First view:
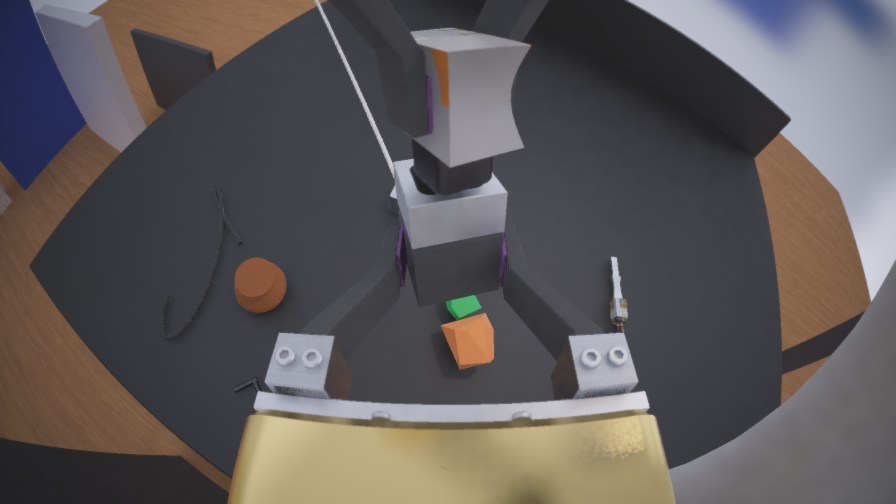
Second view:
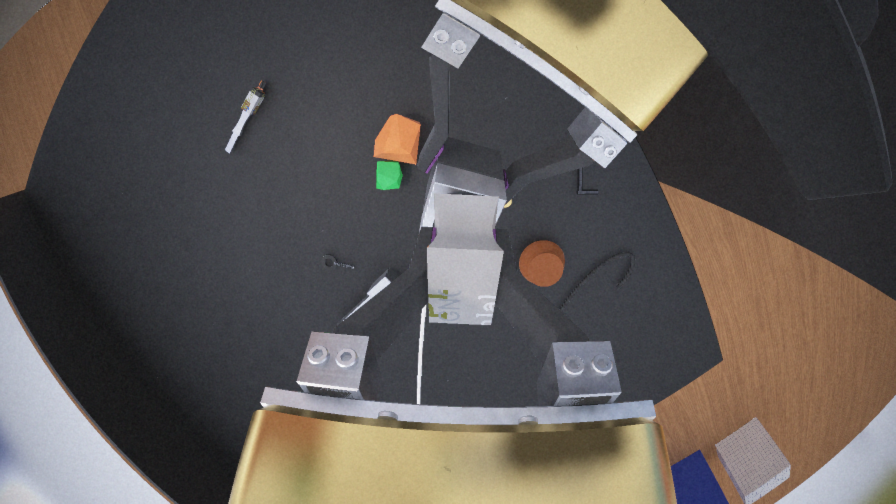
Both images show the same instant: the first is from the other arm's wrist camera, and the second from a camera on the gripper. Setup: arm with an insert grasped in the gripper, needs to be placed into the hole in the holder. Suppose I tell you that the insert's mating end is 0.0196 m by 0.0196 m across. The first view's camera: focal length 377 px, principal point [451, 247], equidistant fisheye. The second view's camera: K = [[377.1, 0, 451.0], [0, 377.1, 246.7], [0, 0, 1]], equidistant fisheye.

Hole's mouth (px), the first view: [445, 174]
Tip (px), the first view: [452, 175]
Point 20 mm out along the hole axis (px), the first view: [444, 118]
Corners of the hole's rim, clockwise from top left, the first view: [409, 165], [466, 157], [486, 185], [421, 195]
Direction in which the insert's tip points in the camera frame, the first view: [0.02, 0.76, 0.64]
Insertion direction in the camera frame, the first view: [0.02, 0.76, 0.64]
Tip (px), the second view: [464, 212]
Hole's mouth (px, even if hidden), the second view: [460, 219]
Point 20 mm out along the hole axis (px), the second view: [459, 251]
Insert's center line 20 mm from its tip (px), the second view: [463, 244]
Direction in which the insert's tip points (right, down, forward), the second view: [0.04, -0.68, 0.73]
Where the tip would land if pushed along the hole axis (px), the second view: [464, 207]
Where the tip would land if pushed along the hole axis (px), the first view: [452, 185]

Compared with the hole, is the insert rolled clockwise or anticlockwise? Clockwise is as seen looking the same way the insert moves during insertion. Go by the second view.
Anticlockwise

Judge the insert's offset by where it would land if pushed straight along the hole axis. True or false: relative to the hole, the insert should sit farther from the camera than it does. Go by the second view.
True

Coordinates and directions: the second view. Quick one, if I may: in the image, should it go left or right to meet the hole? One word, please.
left

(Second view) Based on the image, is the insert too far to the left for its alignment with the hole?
No
